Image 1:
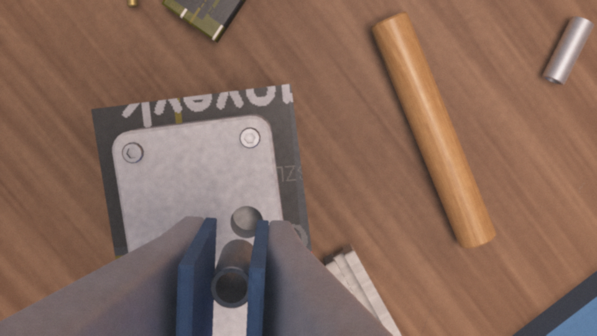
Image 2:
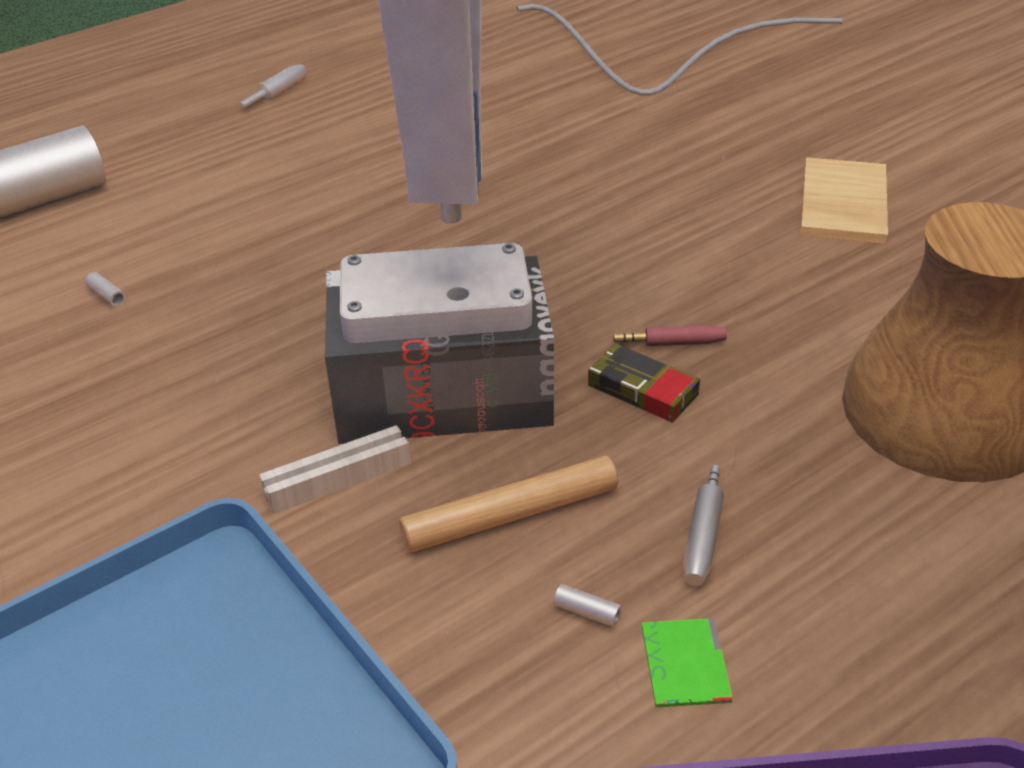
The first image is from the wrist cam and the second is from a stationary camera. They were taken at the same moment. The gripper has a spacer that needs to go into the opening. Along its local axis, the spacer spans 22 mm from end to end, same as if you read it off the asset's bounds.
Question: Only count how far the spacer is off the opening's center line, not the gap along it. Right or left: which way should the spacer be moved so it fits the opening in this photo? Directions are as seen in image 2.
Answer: right
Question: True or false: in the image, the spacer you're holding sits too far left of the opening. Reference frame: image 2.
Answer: True
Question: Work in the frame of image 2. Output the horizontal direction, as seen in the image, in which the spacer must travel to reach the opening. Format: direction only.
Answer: right
